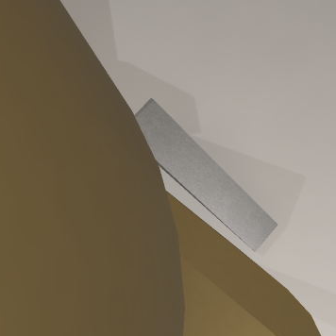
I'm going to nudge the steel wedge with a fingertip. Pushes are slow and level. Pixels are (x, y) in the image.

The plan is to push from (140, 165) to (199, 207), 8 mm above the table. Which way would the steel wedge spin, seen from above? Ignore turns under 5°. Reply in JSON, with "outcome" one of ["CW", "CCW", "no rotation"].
{"outcome": "no rotation"}
